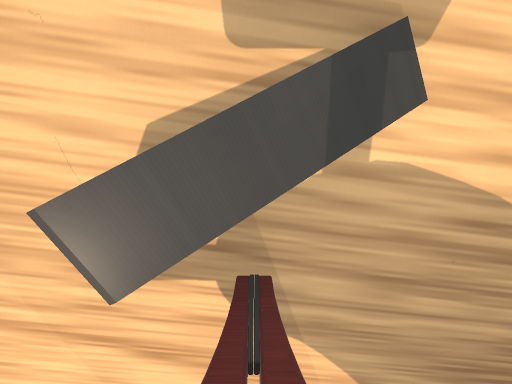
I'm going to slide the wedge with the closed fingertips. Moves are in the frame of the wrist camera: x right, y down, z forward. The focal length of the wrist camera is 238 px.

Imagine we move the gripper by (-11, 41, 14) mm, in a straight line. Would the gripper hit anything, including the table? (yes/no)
no

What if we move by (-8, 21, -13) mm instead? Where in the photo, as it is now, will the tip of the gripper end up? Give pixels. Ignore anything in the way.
(231, 354)

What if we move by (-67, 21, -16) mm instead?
(56, 361)
